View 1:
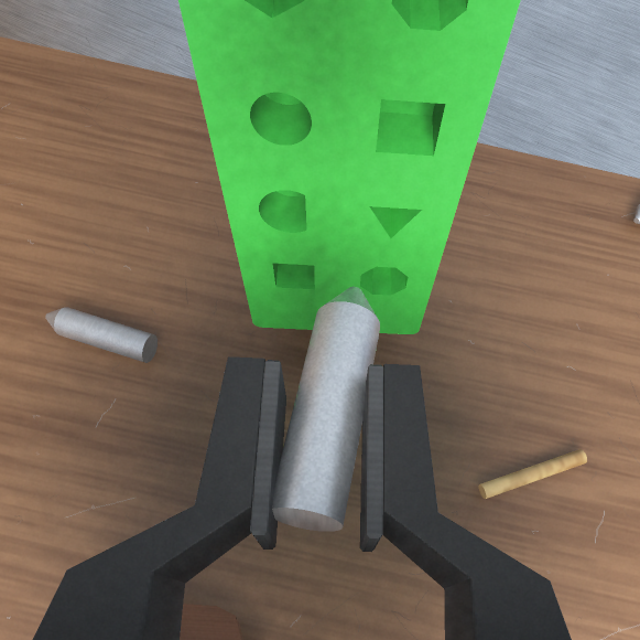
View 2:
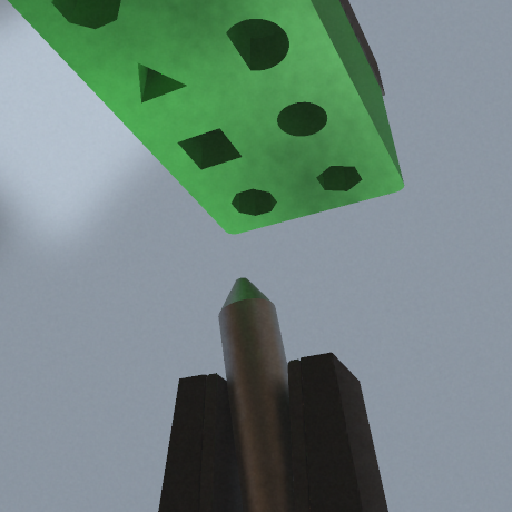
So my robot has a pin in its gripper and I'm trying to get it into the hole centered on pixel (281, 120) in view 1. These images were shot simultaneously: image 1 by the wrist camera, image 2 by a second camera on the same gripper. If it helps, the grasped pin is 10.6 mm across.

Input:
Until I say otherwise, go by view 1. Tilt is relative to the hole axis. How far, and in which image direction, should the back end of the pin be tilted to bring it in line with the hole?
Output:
9° to the right

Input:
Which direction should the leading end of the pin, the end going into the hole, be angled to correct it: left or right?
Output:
left

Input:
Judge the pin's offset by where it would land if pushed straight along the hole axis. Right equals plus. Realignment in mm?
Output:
-14.9 mm

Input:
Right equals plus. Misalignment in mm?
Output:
14.9 mm

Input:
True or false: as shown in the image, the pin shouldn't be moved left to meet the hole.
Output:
False

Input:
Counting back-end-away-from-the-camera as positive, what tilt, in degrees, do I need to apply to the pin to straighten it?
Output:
3 degrees
